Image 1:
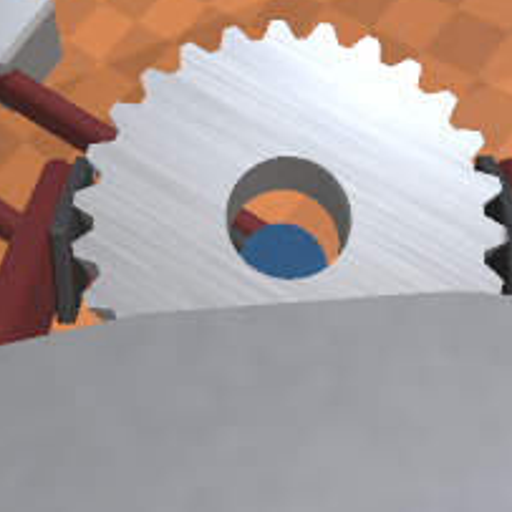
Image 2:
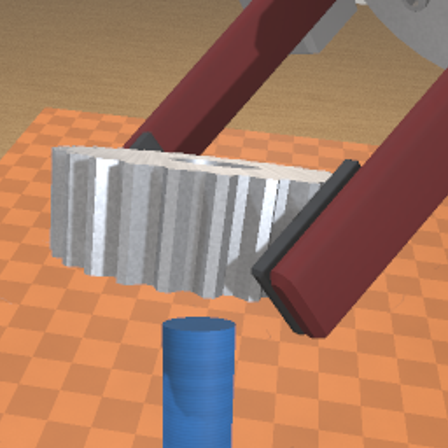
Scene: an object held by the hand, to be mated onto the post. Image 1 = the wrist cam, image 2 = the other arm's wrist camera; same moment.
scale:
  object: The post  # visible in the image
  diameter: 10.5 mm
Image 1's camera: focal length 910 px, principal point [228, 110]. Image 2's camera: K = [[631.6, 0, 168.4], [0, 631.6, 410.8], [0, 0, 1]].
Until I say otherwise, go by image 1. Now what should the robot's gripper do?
Tilt the object's tail end 7° right and 2° toward the top of the picture, pivoting on its leading end. Move the object 1.5 mm right. Then guide it straight on.
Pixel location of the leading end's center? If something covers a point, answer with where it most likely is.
[283, 243]
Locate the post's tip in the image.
[283, 266]
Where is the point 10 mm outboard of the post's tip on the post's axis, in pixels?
[299, 246]
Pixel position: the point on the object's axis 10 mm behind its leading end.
[287, 222]
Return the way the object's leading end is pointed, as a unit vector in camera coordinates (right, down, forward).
[0.02, 0.34, 0.94]
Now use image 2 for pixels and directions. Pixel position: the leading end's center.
[203, 260]
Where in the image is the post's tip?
[198, 323]
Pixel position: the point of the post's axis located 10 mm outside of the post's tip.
[200, 252]
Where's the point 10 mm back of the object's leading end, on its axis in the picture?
[212, 183]
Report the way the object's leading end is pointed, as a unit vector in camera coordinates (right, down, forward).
[-0.10, 0.91, 0.41]
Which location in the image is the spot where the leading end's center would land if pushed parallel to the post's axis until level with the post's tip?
[202, 325]
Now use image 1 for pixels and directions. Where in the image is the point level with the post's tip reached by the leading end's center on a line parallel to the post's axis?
[270, 262]
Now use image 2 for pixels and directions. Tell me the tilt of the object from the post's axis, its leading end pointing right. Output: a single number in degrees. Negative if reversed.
-6
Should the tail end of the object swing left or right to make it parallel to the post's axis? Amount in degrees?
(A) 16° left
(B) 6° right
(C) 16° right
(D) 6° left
D
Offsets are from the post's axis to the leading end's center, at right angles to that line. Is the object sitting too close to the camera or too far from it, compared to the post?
Too close
